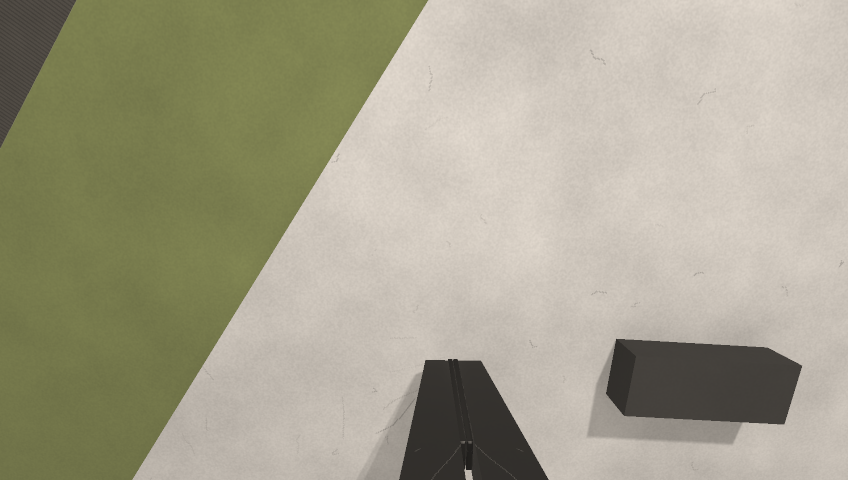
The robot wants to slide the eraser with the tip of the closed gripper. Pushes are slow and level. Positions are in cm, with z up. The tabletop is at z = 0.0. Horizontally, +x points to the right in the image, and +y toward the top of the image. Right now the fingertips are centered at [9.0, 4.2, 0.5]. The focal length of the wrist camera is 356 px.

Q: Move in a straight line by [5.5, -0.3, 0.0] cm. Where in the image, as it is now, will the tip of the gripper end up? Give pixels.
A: [627, 376]

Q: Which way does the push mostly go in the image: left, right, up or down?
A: right

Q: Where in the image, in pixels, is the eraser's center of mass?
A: [698, 380]

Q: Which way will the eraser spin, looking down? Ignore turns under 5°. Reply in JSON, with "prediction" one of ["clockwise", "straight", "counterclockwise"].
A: {"prediction": "straight"}
